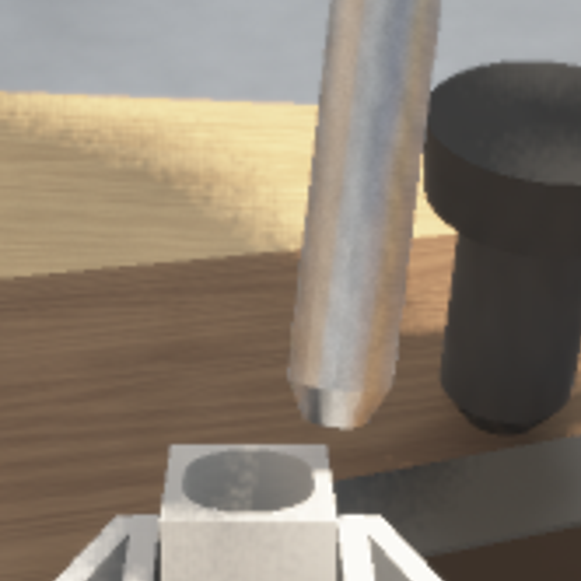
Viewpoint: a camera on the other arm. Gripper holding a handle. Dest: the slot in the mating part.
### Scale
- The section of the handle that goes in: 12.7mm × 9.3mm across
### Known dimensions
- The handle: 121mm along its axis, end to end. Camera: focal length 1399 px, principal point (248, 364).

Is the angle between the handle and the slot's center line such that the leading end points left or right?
Left
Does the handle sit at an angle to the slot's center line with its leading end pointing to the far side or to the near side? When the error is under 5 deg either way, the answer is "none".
Near side
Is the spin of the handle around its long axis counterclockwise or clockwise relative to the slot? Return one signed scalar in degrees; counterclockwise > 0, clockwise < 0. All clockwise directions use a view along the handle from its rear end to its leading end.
-24
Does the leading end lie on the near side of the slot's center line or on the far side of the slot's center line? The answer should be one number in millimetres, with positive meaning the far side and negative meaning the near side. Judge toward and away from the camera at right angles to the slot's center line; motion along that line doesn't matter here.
5.1
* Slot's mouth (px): (248, 479)
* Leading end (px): (335, 420)
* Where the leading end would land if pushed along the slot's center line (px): (334, 461)
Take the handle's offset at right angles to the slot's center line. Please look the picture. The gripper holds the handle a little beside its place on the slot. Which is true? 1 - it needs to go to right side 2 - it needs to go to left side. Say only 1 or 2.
2
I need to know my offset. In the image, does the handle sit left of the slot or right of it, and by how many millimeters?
Right of it, 8.4 mm
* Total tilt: 11 deg
